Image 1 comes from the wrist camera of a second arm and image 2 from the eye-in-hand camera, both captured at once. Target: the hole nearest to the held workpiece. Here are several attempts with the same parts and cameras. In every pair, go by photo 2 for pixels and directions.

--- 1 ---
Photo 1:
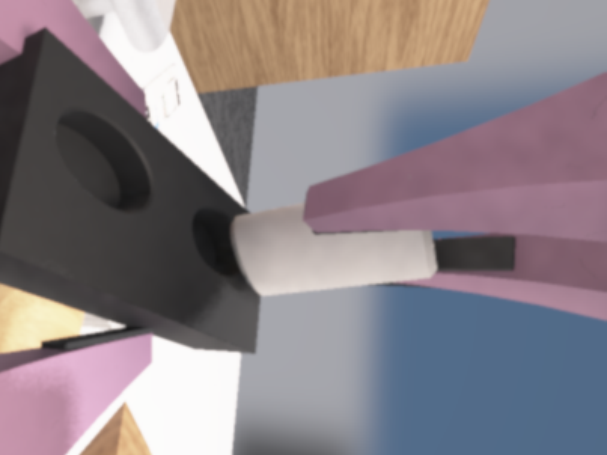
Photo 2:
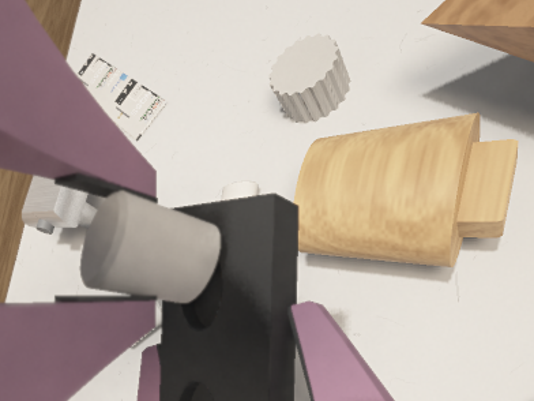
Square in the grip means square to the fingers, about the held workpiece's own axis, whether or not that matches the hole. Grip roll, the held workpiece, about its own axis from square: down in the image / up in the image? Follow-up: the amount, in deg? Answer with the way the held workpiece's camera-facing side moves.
24.6° down

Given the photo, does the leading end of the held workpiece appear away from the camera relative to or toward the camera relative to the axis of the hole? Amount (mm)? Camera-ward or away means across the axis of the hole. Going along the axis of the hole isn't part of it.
1.0 mm toward

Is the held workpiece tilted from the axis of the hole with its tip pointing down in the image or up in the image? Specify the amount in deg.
3.3° down

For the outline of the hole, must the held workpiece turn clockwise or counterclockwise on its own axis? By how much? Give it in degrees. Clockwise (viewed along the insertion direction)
25.2° counterclockwise

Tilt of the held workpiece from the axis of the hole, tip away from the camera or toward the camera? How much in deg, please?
7.3° toward
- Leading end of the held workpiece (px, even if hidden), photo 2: (199, 265)

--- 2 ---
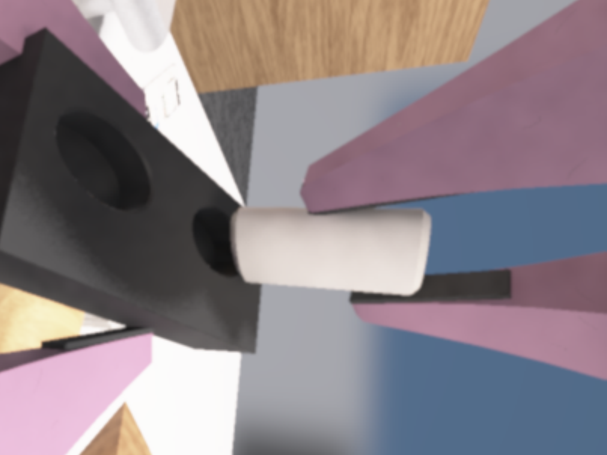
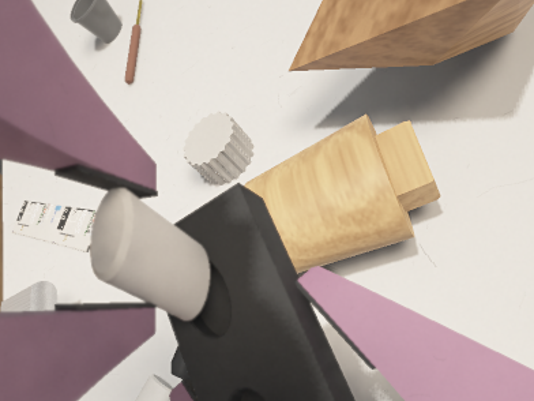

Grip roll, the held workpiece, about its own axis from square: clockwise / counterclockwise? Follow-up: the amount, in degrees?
8.1° counterclockwise

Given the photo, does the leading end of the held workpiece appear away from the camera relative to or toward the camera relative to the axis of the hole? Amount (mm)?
2.5 mm away

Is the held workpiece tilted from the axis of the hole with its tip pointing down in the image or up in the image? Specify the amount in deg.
12.6° down

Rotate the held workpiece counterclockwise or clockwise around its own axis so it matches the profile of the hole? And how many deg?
17.7° counterclockwise

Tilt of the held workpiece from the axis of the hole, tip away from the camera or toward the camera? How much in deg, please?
5.1° toward
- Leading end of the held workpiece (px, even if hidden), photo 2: (192, 281)

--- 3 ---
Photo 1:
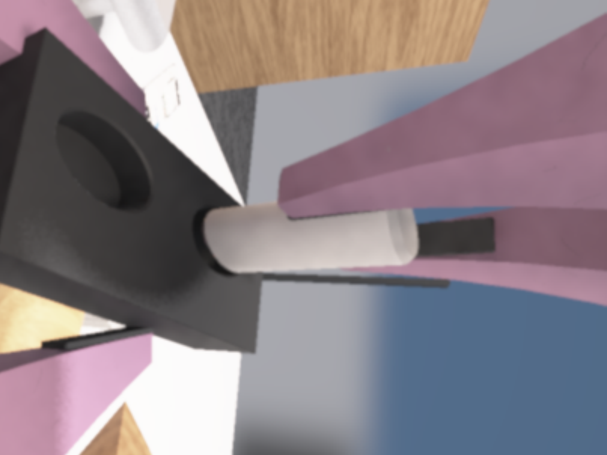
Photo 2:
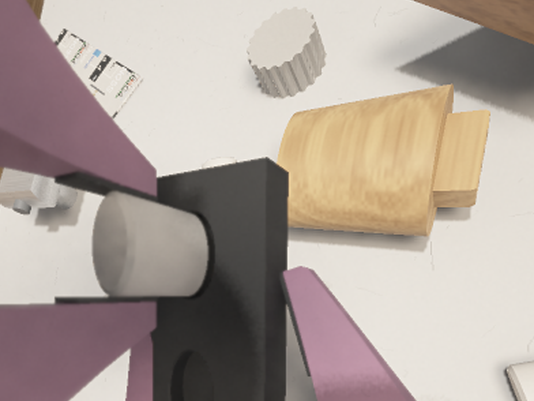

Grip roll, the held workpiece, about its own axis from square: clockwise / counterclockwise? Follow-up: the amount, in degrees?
0.0°

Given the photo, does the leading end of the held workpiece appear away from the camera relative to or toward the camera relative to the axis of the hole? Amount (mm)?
0.0 mm

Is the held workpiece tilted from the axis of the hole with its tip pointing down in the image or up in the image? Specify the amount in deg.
0.0°

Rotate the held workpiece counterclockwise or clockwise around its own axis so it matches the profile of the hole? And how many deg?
0.0°

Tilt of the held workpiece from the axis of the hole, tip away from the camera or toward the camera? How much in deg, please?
0.0°
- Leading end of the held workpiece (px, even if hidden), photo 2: (189, 255)
